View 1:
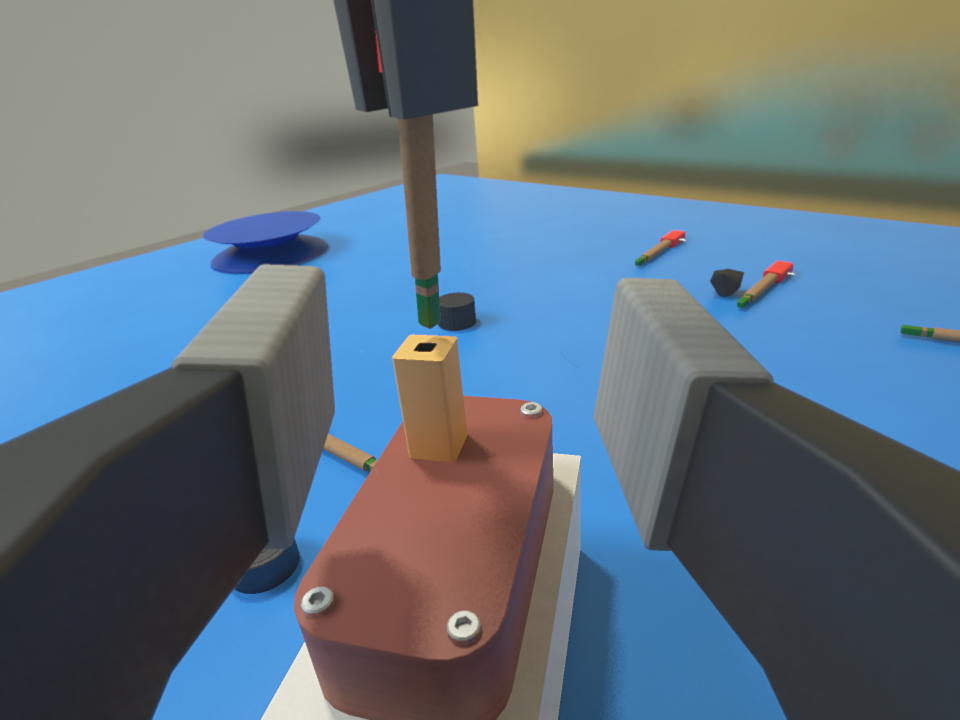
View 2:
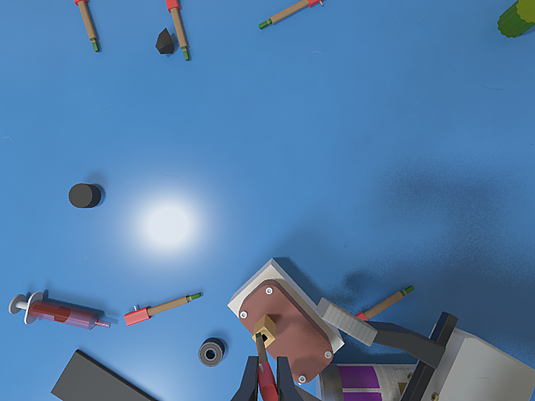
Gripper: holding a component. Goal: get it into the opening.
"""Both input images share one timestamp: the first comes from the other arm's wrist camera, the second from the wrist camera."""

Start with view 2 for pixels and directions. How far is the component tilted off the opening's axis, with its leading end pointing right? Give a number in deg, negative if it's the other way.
-8
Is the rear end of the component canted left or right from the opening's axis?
right
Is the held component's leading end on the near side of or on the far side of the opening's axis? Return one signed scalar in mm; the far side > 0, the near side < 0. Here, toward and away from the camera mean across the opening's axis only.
-2.4
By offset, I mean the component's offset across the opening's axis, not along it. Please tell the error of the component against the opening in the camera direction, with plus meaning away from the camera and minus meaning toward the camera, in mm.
-2.4 mm
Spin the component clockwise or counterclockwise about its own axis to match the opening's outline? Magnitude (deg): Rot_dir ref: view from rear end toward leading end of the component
counterclockwise, 22°
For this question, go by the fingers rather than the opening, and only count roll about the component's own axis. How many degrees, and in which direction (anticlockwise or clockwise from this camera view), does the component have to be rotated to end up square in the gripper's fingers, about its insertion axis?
22°, clockwise
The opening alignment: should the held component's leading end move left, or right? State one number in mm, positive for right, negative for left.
3.3
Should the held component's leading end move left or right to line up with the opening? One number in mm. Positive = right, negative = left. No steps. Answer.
3.3
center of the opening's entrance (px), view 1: (425, 347)
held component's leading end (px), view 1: (429, 324)
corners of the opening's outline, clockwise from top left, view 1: (419, 342), (437, 343), (431, 352), (412, 351)
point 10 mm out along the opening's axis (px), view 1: (419, 301)
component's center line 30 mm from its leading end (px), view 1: (419, 178)
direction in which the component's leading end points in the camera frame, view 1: [0.01, 0.82, 0.58]
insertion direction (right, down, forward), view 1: [0.08, 0.88, 0.47]
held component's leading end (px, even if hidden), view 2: (258, 335)
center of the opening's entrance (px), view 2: (263, 338)
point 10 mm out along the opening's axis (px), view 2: (262, 344)
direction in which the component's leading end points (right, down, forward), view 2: [-0.10, 0.03, 1.00]
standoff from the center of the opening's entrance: 3.2 mm
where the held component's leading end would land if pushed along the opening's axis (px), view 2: (259, 333)
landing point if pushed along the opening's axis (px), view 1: (431, 338)
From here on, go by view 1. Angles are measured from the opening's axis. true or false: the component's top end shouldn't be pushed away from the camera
false
